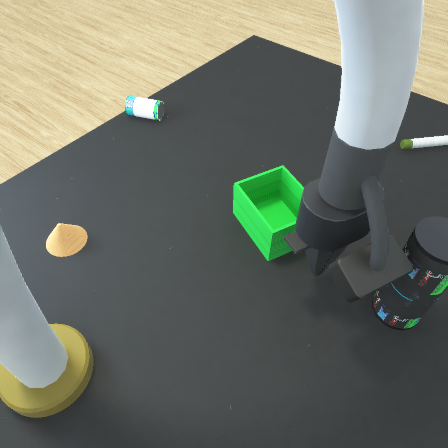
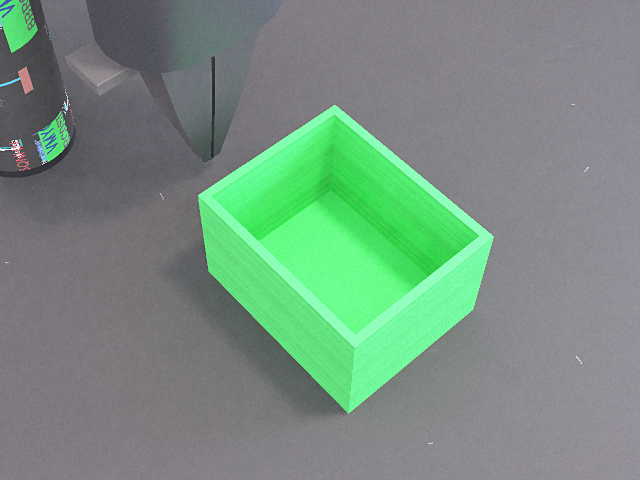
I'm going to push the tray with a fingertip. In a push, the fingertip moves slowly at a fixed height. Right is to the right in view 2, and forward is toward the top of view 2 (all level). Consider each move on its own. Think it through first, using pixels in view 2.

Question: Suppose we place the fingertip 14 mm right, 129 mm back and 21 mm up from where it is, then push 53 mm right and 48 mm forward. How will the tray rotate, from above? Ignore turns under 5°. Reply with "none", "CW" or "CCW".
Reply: Center of mass: (341, 261)
Path: (216, 375) to (349, 274)
Looking along the push, its line passes 10 mm right of the center of mass.
Pushing on the right turns it counterclockwise.
Answer: CCW

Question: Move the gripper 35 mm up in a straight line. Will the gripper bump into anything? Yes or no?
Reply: Path of the gripper's tip: (207, 155) to (201, 107)
Height above the table: 9 mm to 44 mm
Nothing is in the way.
Answer: No
